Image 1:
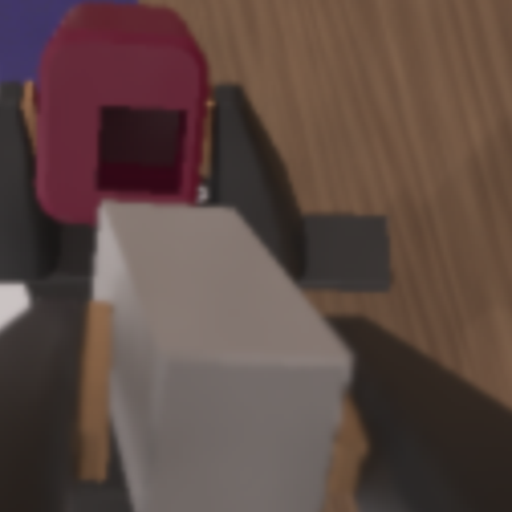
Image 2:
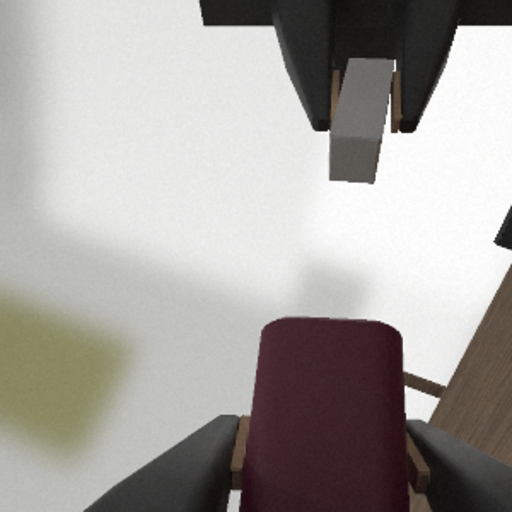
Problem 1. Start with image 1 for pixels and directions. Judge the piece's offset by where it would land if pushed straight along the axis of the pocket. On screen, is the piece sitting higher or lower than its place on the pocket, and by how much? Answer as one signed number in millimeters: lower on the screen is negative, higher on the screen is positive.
+1.7 mm

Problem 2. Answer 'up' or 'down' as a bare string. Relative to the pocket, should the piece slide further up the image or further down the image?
down

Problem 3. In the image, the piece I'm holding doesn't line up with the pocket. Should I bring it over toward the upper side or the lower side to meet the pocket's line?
lower

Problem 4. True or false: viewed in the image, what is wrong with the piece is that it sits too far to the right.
True

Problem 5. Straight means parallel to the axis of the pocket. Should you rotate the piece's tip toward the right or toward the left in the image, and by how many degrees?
Toward the right, 7°

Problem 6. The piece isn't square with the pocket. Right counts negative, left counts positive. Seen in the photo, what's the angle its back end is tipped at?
-7°
